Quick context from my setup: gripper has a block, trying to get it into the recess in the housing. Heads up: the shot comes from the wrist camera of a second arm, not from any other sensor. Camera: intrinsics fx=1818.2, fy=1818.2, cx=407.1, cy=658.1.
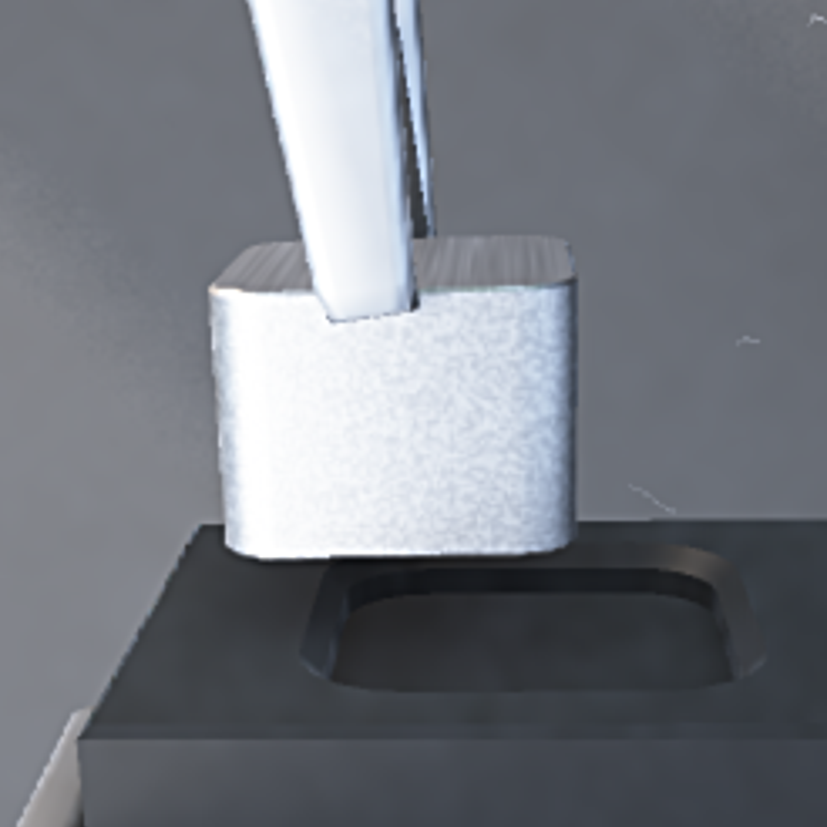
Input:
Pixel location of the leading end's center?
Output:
(406, 508)
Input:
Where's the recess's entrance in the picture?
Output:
(530, 608)
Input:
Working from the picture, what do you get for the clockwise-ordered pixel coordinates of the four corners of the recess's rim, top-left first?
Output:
(350, 550), (709, 547), (753, 681), (313, 683)
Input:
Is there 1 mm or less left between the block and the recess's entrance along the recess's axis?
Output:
No
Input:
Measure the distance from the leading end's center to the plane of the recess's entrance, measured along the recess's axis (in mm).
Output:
8 mm
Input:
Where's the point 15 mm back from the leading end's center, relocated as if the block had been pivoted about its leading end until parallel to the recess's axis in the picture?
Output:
(401, 345)
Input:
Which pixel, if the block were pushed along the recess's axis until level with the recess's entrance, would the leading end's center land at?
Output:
(408, 592)
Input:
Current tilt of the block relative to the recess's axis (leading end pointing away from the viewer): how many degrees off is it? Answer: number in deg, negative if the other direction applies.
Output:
0
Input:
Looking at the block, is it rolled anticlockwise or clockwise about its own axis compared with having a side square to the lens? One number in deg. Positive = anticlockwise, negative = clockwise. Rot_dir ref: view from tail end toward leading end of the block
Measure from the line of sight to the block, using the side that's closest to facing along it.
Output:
-3
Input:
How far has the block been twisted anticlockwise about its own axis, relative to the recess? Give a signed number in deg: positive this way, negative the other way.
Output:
0
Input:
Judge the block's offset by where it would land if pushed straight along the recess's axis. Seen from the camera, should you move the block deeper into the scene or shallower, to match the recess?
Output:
Shallower
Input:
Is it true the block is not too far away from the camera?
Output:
No
